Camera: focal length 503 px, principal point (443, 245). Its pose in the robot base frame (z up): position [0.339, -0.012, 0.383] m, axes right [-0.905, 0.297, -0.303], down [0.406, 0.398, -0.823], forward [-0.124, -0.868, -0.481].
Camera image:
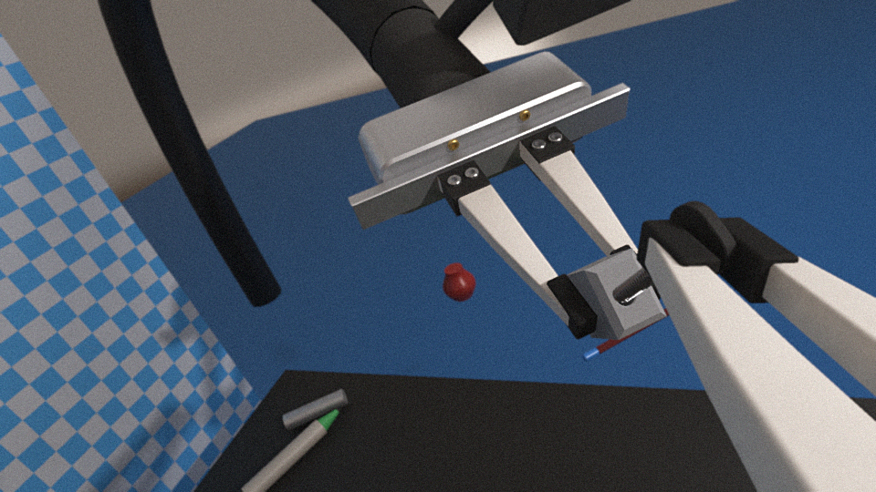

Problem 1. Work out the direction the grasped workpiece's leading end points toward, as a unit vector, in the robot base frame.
[0.17, -0.66, -0.73]
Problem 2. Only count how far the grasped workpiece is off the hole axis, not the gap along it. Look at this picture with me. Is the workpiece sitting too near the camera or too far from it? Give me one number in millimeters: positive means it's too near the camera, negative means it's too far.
+6.2 mm
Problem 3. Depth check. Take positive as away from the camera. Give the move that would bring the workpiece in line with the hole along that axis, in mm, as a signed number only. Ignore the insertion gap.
+6.2
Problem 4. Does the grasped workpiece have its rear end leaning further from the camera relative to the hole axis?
yes
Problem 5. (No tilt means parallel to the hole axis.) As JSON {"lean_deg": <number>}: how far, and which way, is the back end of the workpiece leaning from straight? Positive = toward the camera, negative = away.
{"lean_deg": -6}
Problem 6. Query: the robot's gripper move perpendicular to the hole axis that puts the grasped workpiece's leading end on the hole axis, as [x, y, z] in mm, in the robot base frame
[-5.8, 1.3, -1.8]
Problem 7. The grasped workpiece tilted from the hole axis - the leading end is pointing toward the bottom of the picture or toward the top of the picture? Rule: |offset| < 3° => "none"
down
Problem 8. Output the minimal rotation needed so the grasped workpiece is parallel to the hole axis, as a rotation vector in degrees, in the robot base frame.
[-12, 6, -8]
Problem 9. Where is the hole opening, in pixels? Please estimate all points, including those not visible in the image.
(625, 295)
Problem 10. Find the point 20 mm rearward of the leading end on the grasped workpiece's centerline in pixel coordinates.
(656, 269)
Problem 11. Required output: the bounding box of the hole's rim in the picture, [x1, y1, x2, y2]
[615, 285, 635, 306]
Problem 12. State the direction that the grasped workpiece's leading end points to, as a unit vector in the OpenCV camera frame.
[-0.13, 0.40, 0.91]
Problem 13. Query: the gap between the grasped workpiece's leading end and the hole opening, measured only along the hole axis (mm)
10.6 mm
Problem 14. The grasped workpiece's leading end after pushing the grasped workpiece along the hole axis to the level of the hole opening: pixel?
(605, 297)
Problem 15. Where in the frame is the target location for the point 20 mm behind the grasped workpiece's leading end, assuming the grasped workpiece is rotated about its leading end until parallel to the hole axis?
(654, 290)
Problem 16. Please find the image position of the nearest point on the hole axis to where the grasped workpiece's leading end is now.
(641, 293)
